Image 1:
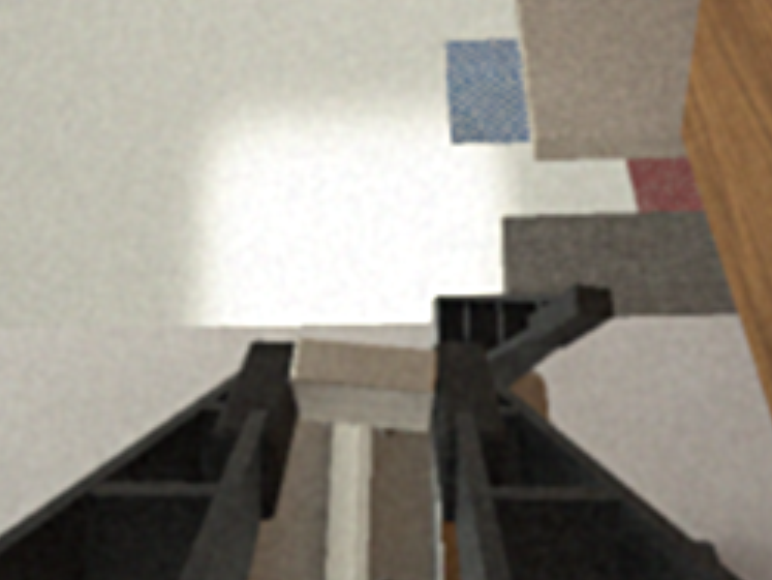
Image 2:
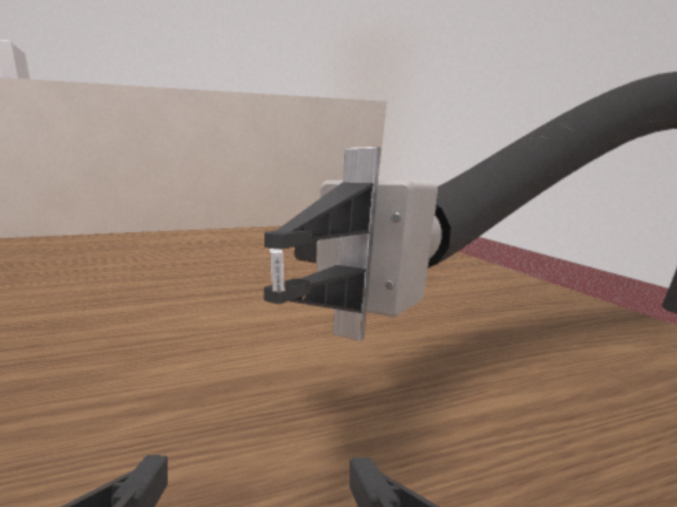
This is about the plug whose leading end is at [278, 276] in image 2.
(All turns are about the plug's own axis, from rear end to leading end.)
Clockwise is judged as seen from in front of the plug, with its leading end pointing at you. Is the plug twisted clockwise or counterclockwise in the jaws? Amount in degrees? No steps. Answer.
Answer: 5° counterclockwise
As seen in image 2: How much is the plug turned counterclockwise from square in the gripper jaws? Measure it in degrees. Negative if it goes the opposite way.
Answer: +5
